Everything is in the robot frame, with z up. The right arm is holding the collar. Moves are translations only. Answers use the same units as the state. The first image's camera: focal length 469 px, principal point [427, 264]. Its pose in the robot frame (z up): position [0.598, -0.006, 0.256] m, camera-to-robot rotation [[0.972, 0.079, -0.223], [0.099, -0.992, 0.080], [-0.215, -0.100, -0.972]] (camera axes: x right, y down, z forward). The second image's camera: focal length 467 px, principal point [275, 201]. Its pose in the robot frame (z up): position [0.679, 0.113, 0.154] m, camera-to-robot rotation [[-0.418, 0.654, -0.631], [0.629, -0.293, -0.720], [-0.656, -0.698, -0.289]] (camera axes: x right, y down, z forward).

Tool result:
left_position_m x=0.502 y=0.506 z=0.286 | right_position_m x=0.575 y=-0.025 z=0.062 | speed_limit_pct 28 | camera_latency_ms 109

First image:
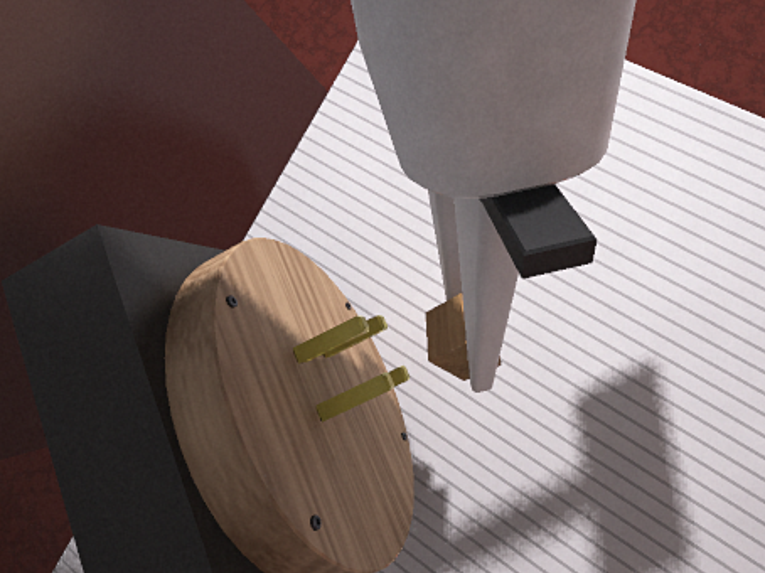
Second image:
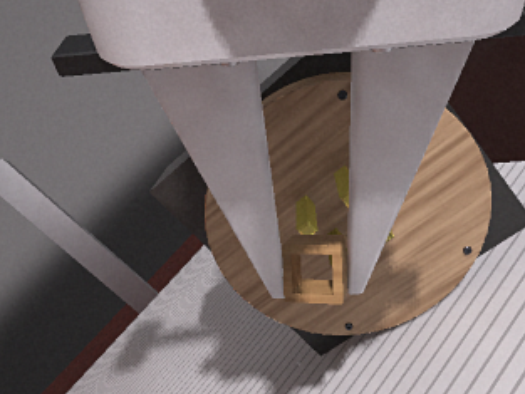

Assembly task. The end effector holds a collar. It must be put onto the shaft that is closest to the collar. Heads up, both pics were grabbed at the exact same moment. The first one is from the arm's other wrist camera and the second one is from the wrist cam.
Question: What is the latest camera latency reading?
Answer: 109 ms
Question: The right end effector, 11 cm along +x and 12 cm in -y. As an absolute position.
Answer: x=0.685 y=-0.145 z=0.062
